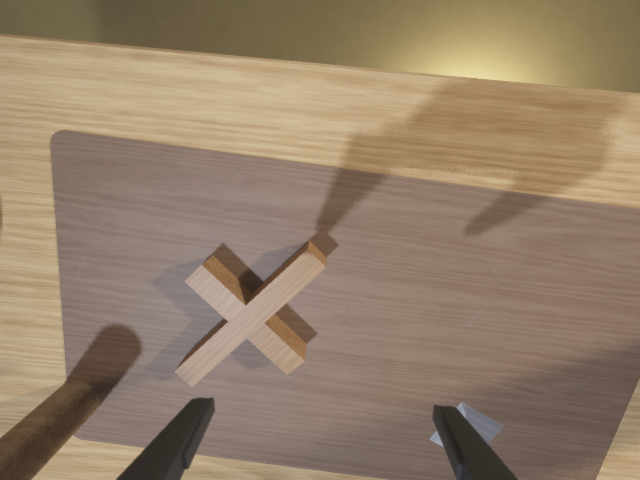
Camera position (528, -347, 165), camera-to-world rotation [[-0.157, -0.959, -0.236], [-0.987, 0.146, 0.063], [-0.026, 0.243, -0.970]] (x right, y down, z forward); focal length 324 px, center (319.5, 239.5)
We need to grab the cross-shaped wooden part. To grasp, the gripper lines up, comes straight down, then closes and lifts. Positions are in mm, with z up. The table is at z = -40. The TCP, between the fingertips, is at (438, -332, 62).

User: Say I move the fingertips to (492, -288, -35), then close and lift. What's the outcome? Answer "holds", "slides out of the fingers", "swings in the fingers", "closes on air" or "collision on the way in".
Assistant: closes on air

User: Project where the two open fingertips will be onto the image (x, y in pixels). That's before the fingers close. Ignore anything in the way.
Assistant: (181, 229) and (309, 231)

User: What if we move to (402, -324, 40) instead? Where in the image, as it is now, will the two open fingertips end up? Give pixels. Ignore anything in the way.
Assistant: (234, 436) and (408, 442)

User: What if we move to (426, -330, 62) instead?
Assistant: (218, 431) and (430, 438)

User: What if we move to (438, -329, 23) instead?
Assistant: (236, 346) and (401, 351)

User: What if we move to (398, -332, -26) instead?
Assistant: (273, 358) and (396, 362)

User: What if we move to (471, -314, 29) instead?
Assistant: (186, 295) and (366, 300)

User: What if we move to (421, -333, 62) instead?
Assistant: (228, 439) and (439, 447)

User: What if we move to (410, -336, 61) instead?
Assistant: (244, 460) and (449, 468)
